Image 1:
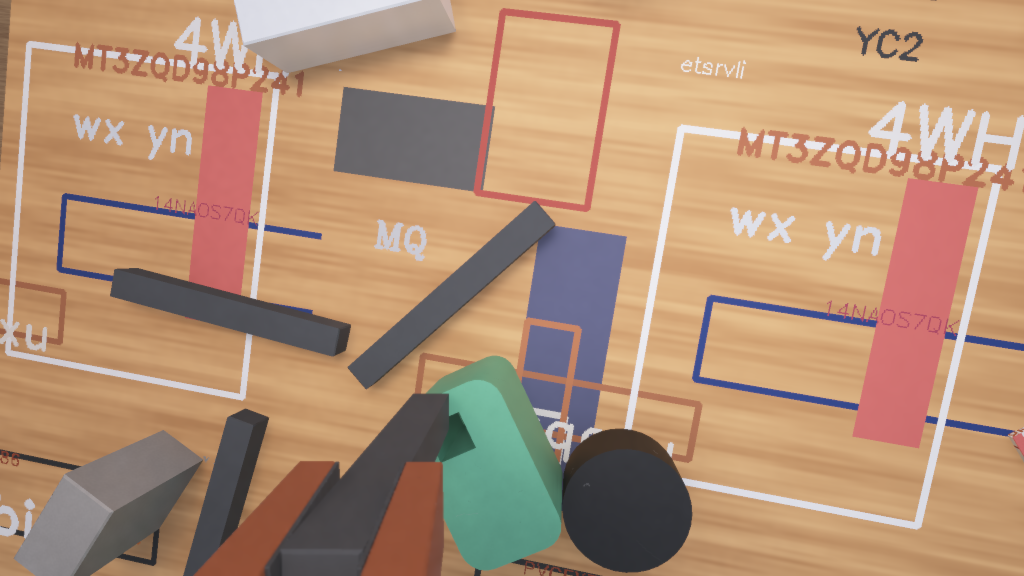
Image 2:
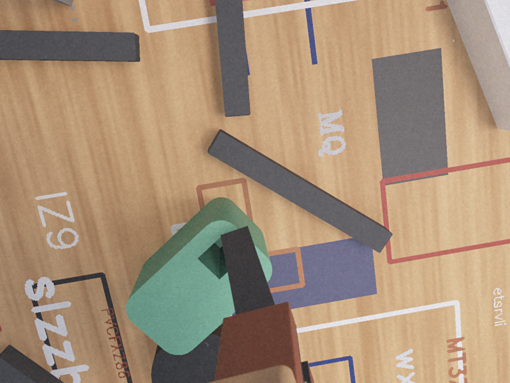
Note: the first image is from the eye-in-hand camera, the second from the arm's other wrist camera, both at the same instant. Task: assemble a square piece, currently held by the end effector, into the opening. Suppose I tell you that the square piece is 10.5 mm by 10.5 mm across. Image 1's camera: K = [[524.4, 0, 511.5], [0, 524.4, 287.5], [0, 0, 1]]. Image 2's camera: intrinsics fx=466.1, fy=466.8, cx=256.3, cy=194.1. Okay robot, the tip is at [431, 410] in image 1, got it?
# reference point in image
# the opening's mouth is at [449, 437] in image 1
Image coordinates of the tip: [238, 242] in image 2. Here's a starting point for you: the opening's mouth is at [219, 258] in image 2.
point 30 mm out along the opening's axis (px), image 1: [422, 481]
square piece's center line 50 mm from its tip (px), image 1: [392, 474]
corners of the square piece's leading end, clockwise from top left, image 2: [221, 235], [246, 226], [254, 249], [229, 257]
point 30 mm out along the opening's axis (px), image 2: [219, 293]
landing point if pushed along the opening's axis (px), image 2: [237, 239]
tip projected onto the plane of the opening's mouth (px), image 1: [433, 408]

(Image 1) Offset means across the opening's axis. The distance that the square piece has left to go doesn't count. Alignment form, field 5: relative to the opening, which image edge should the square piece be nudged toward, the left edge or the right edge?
Right edge

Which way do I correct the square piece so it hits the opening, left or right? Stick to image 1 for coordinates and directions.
right

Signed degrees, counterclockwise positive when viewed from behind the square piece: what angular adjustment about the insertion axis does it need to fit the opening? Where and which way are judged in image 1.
+26

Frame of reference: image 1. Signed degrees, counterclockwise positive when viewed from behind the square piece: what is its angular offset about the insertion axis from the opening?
-26

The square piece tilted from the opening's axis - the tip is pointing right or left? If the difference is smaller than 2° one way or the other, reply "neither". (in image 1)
left

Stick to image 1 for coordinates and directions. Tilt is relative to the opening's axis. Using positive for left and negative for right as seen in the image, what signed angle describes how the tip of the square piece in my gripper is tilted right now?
6°

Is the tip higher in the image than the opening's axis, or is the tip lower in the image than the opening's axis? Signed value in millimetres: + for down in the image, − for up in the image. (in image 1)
-8.8

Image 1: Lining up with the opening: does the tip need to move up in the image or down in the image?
down

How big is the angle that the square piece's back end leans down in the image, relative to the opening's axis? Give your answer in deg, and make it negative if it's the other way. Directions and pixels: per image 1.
-3

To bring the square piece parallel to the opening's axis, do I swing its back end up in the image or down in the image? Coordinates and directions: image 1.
down

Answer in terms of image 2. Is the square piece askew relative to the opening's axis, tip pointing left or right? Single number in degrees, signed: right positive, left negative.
-4
